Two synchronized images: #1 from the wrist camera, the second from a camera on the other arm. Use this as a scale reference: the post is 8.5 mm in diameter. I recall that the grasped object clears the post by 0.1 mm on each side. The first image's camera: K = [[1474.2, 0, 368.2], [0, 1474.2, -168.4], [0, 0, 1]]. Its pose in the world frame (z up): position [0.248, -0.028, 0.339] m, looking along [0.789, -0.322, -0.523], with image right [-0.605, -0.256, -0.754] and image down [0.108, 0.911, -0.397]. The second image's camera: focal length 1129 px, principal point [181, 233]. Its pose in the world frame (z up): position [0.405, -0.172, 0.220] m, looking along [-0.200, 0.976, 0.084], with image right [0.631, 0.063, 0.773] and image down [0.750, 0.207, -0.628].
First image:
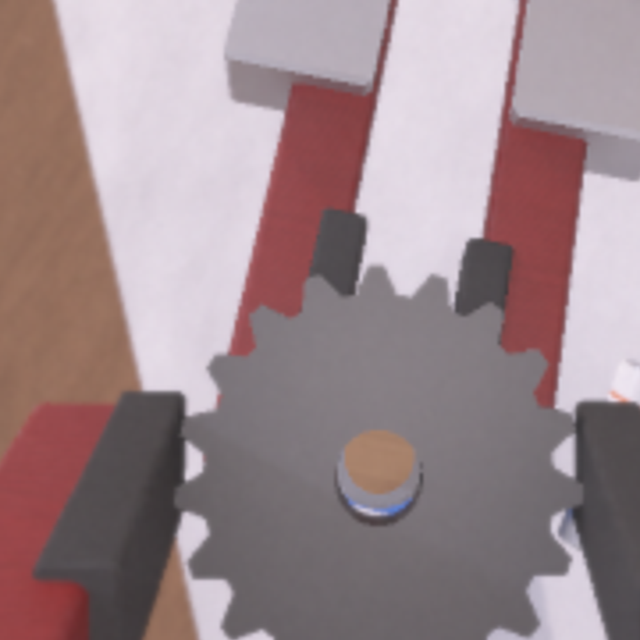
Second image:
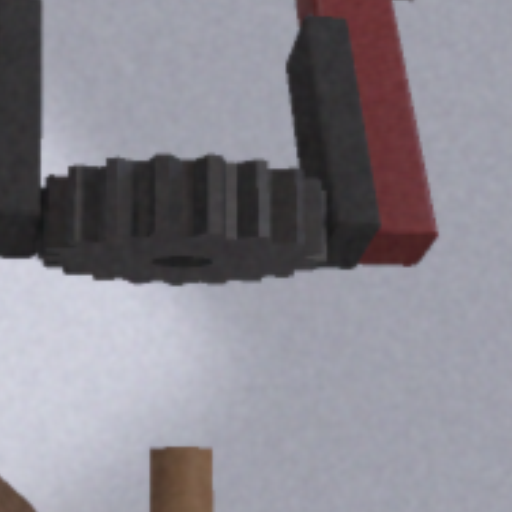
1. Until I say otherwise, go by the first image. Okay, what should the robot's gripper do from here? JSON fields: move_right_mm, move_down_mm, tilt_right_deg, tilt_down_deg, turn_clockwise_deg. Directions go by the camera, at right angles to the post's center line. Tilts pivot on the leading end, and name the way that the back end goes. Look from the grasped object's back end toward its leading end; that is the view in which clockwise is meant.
{"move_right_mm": 0.0, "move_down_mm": 0.1, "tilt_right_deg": 0, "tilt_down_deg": 0, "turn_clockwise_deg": 0}
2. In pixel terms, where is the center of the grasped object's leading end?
[378, 470]
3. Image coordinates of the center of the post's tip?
[379, 456]
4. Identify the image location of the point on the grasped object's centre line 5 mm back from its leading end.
[378, 473]
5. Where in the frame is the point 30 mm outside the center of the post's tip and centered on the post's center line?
[378, 474]
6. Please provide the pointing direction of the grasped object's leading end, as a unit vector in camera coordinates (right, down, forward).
[0.01, 0.33, 0.94]
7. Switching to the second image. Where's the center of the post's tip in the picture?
[181, 447]
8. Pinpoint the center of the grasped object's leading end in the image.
[181, 262]
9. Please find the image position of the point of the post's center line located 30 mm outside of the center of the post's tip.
[181, 231]
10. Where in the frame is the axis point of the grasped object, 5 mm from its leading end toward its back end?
[181, 227]
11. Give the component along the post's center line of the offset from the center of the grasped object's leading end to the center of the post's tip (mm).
26
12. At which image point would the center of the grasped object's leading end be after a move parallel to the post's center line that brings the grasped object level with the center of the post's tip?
[181, 447]
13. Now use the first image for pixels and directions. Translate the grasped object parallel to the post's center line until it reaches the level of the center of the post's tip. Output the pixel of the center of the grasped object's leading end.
[379, 454]
